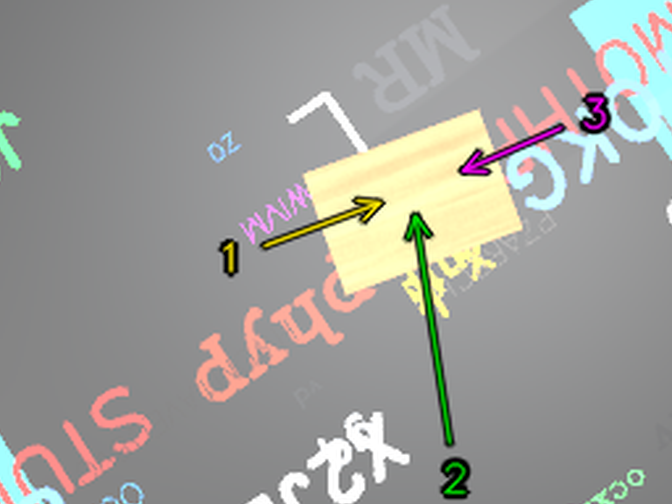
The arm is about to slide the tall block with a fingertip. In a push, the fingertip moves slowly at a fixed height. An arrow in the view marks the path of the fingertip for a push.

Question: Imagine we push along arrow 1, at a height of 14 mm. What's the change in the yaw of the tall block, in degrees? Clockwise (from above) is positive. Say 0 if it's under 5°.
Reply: 0

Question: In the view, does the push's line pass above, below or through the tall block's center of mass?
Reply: Through it

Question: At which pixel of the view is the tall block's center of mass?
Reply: (412, 194)

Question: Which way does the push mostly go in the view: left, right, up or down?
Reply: right

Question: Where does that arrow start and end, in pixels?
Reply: From (264, 245) to (379, 203)
